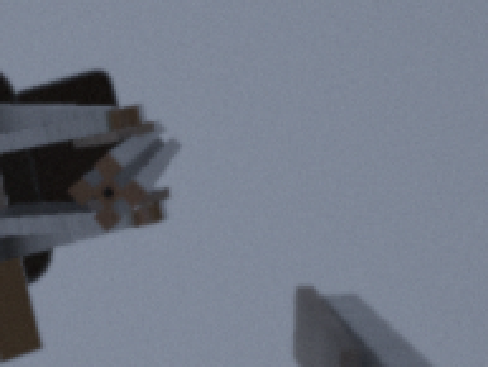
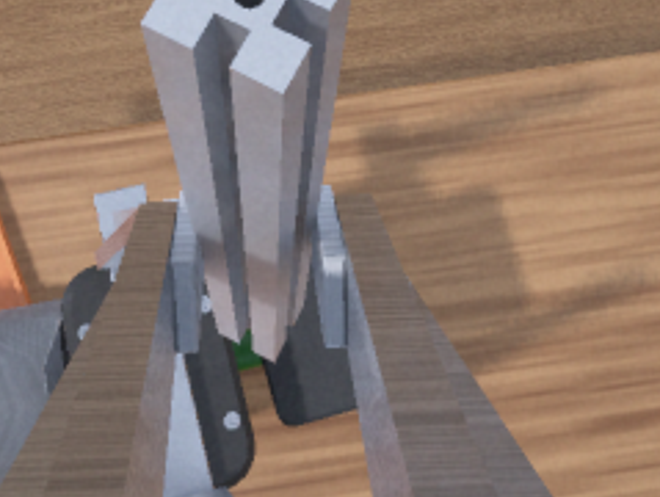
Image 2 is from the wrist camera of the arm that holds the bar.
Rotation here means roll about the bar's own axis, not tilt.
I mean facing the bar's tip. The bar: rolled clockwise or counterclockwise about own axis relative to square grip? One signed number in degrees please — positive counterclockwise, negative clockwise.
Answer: 30
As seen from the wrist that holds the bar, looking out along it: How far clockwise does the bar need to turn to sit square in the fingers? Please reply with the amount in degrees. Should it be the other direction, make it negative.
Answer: -30
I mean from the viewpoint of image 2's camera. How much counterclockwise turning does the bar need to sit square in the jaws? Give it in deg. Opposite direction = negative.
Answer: 30
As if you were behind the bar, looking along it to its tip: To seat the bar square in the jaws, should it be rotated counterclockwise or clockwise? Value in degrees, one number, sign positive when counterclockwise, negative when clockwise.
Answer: 30
